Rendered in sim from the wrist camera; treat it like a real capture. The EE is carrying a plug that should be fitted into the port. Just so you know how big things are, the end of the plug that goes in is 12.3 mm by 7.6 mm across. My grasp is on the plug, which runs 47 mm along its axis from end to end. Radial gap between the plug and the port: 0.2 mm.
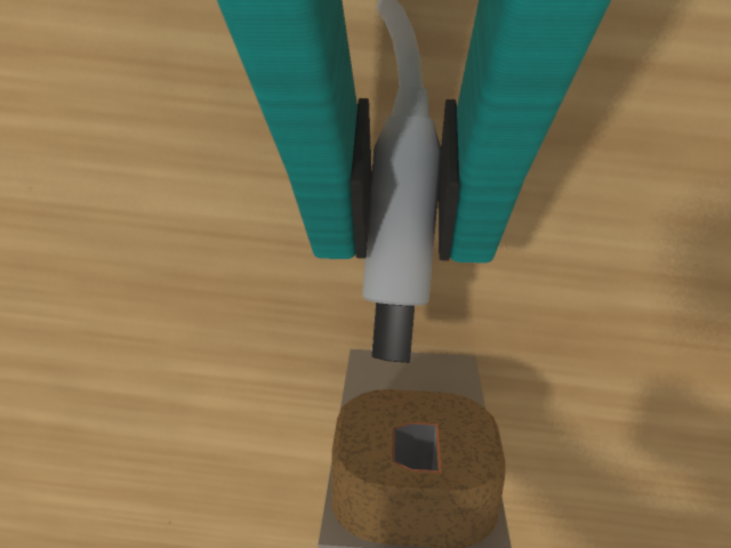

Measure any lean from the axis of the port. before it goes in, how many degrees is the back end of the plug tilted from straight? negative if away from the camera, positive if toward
-20°
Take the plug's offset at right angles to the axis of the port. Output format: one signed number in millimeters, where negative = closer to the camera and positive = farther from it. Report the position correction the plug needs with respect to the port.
-15.3
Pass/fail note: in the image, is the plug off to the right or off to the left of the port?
Off to the left
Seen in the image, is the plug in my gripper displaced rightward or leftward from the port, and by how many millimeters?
Leftward, 6.0 mm
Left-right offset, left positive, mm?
6.0 mm
